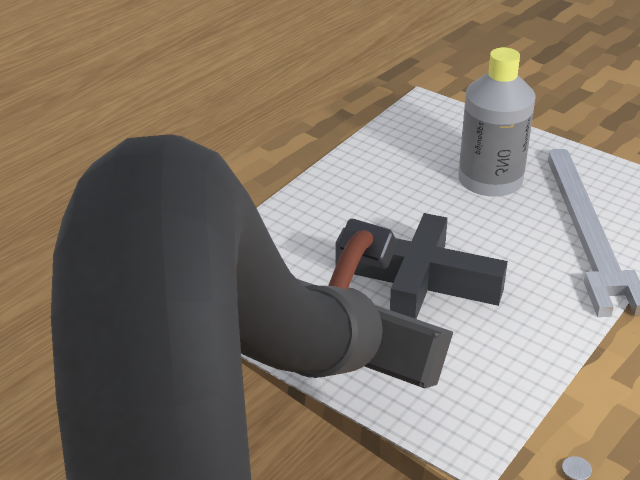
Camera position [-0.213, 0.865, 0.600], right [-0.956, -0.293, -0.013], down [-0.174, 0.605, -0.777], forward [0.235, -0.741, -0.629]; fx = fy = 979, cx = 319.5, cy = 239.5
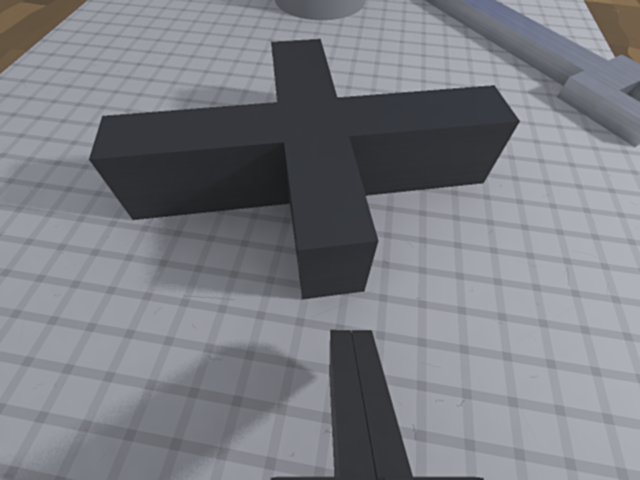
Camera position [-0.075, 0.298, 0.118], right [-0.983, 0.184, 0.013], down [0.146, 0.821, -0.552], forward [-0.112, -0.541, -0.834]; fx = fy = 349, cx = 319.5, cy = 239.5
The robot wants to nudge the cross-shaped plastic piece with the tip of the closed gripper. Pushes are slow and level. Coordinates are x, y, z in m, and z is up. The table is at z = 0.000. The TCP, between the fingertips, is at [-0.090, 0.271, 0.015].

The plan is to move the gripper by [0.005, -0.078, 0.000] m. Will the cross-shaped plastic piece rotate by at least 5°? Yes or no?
Yes

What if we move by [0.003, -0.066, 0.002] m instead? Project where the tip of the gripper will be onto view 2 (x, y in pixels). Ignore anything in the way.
[304, 180]

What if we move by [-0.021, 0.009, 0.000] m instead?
[427, 369]

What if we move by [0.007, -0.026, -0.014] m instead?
[312, 291]
